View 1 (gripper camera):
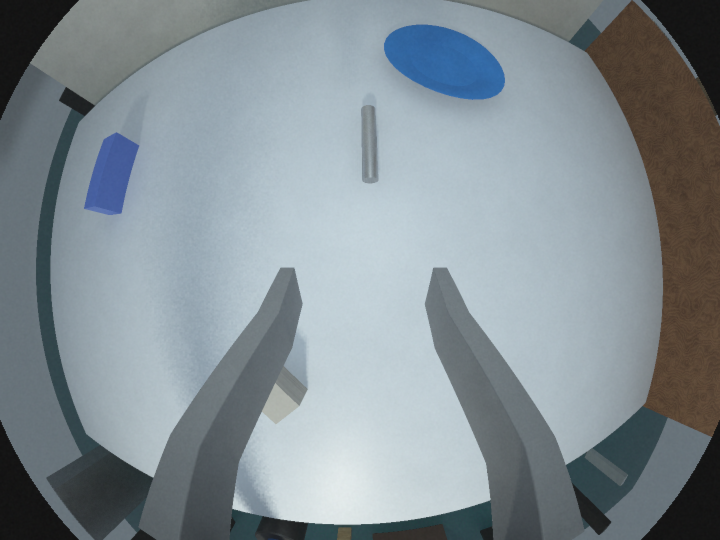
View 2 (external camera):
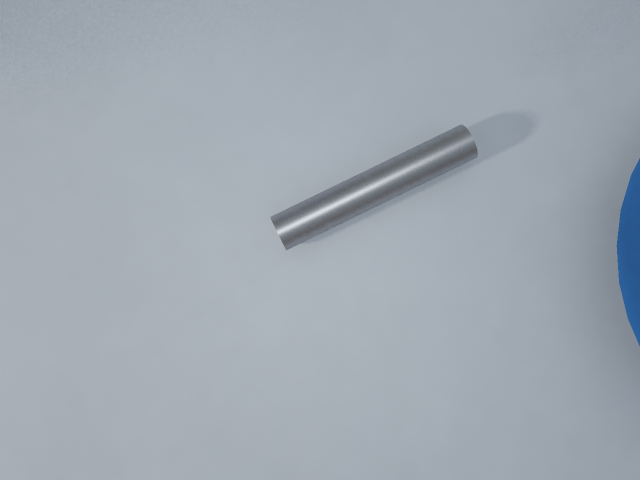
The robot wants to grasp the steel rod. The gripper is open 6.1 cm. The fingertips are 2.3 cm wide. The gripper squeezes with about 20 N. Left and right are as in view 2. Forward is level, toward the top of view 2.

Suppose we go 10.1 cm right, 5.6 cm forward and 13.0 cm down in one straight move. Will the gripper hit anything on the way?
Yes.
